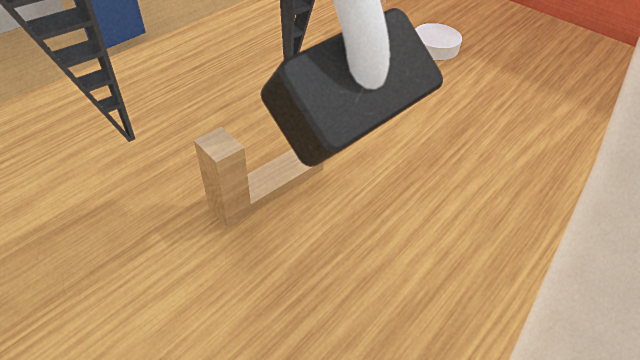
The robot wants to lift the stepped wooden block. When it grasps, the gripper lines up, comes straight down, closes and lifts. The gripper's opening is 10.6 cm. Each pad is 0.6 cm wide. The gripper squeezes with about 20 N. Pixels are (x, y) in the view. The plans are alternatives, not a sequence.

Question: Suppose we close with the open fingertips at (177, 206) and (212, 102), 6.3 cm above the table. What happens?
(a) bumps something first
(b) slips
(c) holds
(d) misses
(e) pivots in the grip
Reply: b

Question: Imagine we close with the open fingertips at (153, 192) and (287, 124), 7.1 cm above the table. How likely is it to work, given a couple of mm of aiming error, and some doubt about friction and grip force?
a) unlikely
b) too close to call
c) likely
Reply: b

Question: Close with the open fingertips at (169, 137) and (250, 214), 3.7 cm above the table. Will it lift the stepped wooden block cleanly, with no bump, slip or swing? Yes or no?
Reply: Yes

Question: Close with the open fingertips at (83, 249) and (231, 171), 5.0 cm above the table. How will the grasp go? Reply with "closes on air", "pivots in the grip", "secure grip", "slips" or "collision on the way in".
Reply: collision on the way in

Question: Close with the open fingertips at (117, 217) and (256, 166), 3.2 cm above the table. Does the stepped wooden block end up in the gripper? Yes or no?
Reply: Yes

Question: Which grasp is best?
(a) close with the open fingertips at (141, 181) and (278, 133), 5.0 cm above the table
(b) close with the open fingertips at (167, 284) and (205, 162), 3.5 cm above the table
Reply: (a)
